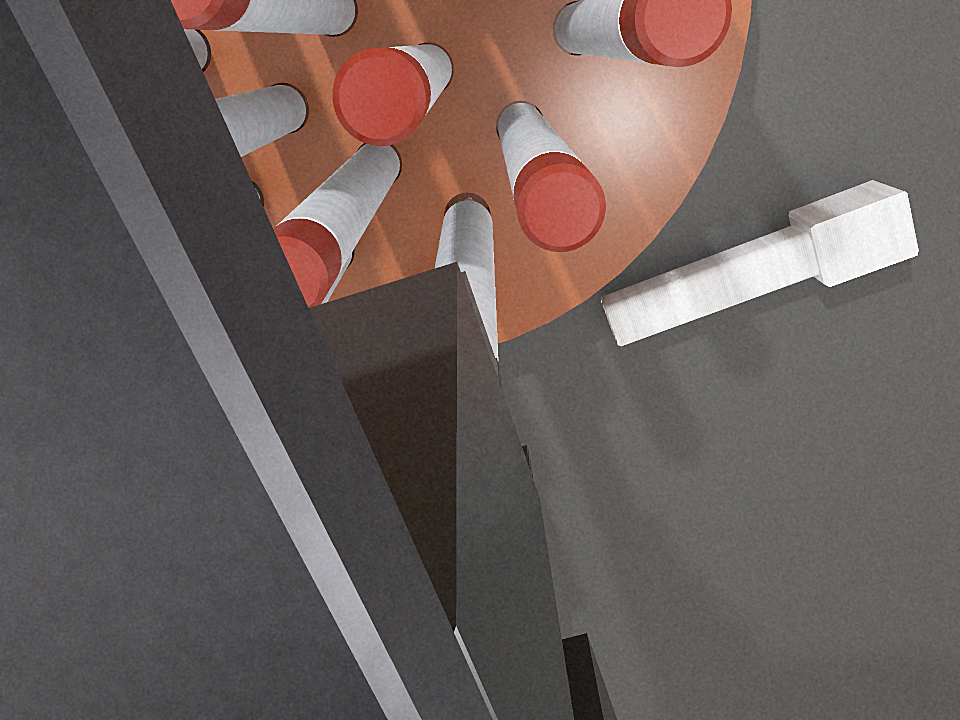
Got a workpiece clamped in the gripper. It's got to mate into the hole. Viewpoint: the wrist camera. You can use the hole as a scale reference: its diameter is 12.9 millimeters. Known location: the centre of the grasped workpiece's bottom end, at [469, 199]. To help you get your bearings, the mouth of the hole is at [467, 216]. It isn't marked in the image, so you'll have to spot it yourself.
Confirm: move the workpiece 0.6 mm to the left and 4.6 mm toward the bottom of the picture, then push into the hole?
Not yet. Swing the workpiece's rear end 2° toward the top of the picture, pivoting on its leading end. Then make that move, and push it straight in.
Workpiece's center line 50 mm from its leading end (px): [466, 250]
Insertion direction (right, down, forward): [0.00, -0.37, 0.93]
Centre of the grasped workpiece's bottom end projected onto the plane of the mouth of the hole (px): [469, 199]
